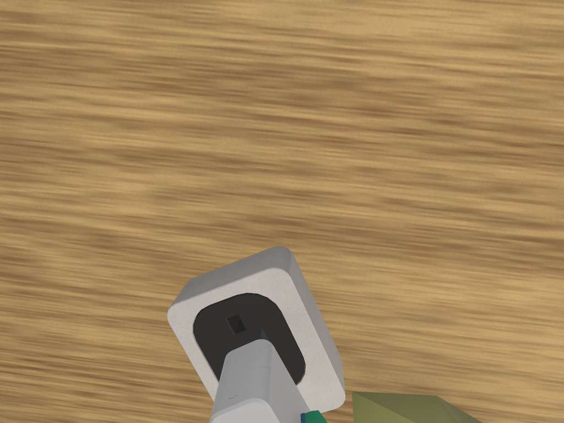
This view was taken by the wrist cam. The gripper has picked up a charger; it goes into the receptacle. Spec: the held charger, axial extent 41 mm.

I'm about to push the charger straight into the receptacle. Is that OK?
Not yet. Swing the charger's rear end 3° left and 3° to the far side, pivoting on its leading end. Turn it 3° clockwise, as seen from its rear end. Shift the charger 10 mm left and 4 mm to the far side. Then push it straight in.
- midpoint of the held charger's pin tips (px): (275, 362)
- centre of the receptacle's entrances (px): (249, 349)
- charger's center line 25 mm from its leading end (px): (273, 418)
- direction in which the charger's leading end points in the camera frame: [0.02, -0.25, 0.97]
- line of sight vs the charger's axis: 36°
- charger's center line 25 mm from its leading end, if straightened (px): (267, 420)
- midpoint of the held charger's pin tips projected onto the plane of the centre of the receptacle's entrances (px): (277, 345)
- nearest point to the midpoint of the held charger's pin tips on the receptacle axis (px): (244, 366)
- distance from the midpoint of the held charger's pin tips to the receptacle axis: 11 mm
